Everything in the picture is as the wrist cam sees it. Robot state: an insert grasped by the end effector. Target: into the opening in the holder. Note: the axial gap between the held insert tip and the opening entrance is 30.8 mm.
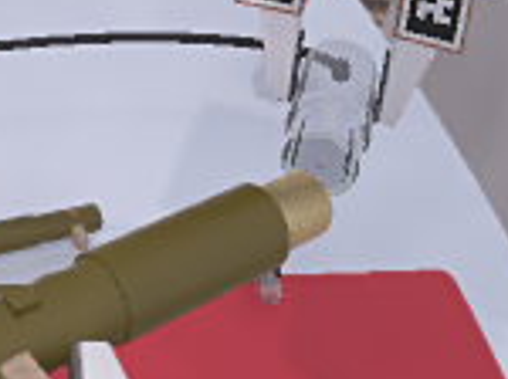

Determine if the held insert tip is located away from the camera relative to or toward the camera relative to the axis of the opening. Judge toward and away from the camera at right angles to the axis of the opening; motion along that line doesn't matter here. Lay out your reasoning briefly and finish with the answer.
Tip at (309,202), opening at (320,164)
Gap along the axis ≈ 30.8 mm
Pushed straight in, it lands at (327,129)
Its miss has a component of 35.9 px toward the camera
Scale that way ≈ 3.83 px/mm
Offset = 35.9 / 3.83 = 9.4 mm
So: toward

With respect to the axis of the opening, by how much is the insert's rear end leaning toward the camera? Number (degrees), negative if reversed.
-3
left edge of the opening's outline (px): (291,156)
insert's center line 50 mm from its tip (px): (106,297)
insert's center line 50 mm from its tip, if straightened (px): (259,375)
